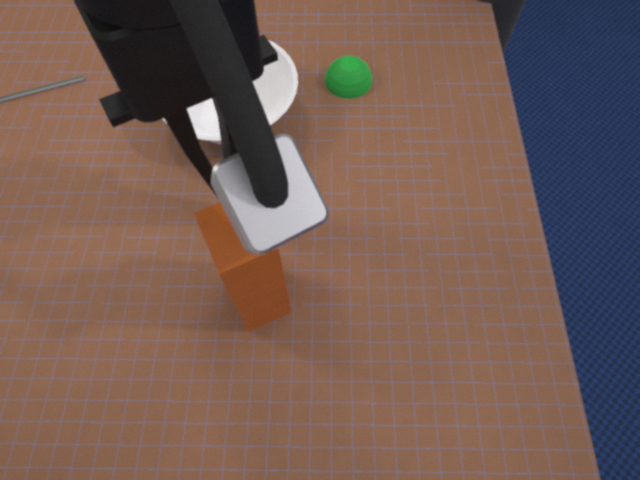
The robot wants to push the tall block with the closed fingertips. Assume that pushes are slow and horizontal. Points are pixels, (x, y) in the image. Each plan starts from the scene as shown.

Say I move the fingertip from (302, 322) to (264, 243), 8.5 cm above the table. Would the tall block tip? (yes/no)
yes

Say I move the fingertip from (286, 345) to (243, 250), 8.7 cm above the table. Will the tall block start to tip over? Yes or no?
Yes
